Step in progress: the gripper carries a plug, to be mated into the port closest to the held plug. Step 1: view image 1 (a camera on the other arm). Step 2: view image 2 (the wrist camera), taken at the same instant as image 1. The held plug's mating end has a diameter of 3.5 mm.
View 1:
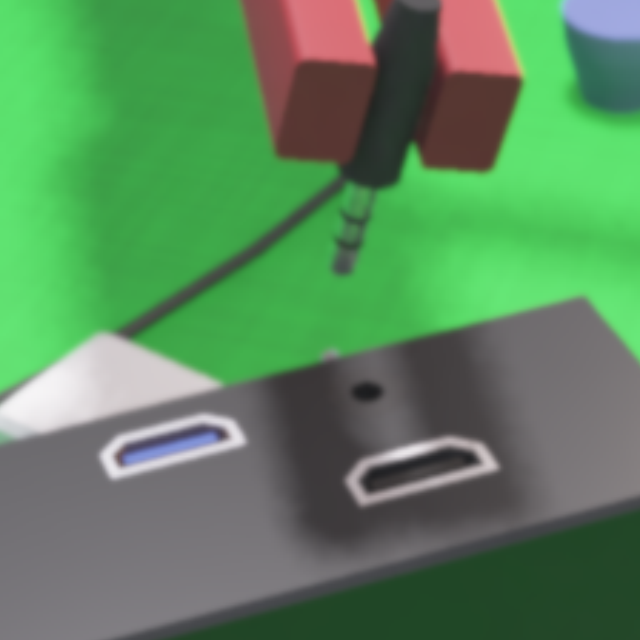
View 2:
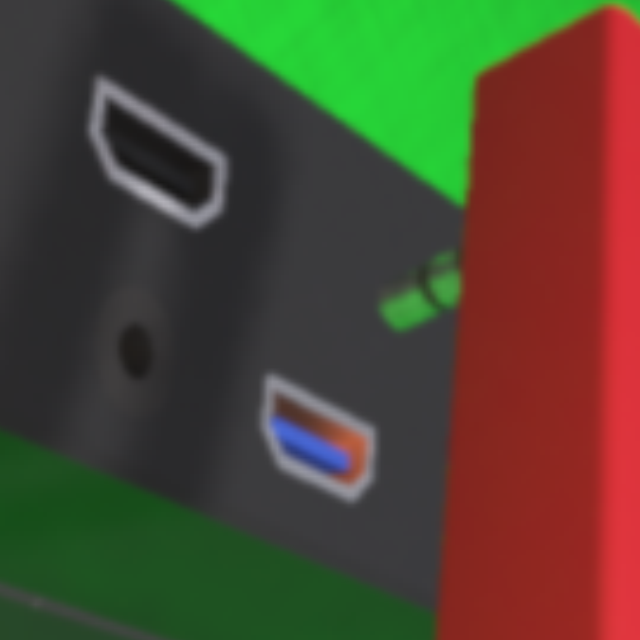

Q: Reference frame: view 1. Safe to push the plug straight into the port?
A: No. Swing the plug's back end 14 degrees left and 4 degrees to the far side, pivoting on its leading end. Move the plug 3.1 mm right and 2.5 mm to the far side. Then guide it straight in.

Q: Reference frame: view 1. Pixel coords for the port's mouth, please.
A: (367, 392)

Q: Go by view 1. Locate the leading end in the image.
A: (339, 269)

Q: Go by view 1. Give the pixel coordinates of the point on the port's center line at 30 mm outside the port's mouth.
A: (366, 176)

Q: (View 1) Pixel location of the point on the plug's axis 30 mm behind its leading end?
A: (406, 43)

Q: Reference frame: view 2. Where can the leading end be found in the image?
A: (390, 308)

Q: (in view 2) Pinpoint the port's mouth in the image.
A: (135, 351)

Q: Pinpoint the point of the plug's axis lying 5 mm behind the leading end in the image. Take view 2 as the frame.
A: (442, 283)

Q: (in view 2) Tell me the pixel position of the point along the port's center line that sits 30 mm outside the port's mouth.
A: (492, 282)

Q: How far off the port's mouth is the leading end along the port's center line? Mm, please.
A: 19.5 mm

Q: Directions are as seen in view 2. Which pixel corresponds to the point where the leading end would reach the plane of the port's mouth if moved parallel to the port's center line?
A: (168, 351)

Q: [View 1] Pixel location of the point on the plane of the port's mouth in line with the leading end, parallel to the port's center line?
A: (340, 405)
